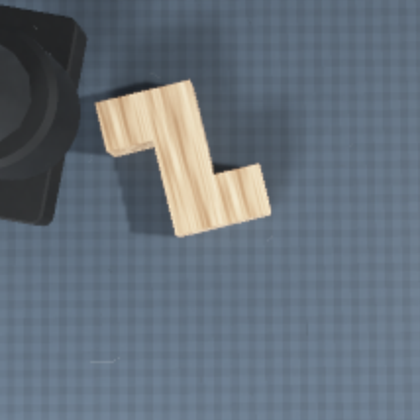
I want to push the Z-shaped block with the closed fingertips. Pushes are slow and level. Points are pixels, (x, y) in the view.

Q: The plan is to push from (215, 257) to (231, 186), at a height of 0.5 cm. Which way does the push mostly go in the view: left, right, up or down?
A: up

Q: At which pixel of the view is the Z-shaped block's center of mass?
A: (185, 160)

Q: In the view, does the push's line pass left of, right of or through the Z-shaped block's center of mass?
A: Right of it

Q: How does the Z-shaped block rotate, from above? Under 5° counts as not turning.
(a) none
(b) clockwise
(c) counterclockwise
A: c
